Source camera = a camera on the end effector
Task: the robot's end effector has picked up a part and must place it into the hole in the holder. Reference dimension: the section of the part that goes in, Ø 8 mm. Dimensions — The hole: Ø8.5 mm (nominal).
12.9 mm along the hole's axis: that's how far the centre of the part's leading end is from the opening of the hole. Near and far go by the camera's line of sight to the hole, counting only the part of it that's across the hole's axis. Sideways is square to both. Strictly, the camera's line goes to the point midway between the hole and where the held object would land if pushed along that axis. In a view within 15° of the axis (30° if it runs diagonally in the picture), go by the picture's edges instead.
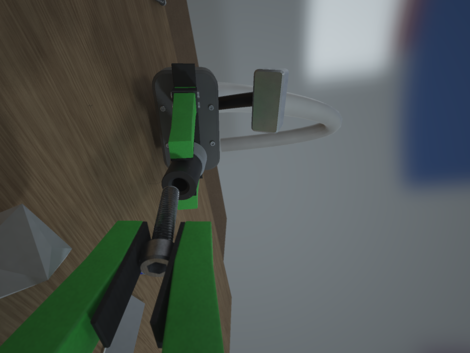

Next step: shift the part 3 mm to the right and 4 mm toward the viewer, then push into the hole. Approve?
Not yet. That move goes the wrong way. Swing the part's back end 9 degrees to the left and 3 degrees toward the viewer, pivoting on its leading end. Shift the part 3 mm to the right and 4 mm away from the viewer. Then slide it straight in.
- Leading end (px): (170, 191)
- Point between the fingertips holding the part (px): (166, 233)
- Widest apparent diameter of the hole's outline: 16 px
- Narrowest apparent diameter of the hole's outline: 13 px
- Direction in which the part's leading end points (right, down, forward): [-0.11, -0.59, 0.80]
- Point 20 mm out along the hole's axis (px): (169, 209)
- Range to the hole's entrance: 12.5 cm
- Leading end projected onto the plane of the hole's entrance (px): (177, 178)
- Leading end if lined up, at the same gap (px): (173, 200)
